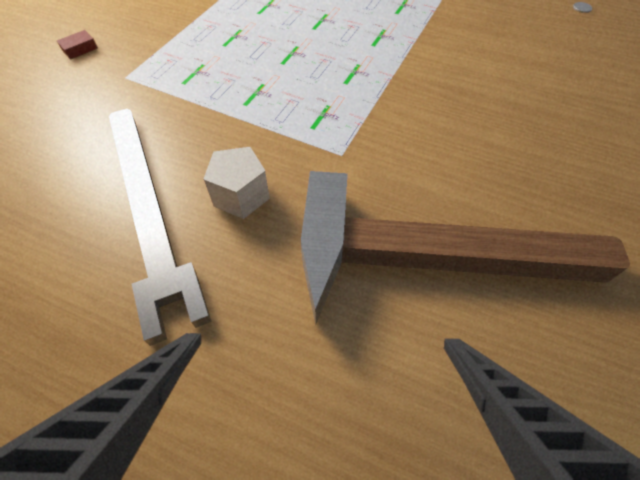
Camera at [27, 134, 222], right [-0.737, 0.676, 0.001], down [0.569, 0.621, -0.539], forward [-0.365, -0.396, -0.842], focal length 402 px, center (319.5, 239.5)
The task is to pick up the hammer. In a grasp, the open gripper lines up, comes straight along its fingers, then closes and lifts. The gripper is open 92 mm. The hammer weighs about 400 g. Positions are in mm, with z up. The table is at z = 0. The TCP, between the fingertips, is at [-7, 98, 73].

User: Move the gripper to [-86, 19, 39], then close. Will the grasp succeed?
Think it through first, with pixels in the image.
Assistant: Open fingertips: [251, 176] and [405, 178]
Their height above the table: 39 mm
Way in: clear.
Between the pads: nothing. They close 19 mm short of it.
Answer: No

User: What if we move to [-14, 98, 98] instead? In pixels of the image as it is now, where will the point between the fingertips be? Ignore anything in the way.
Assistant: [337, 302]

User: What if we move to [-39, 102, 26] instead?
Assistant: [373, 336]

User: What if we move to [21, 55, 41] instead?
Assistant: [213, 336]

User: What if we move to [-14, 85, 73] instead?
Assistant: [311, 307]
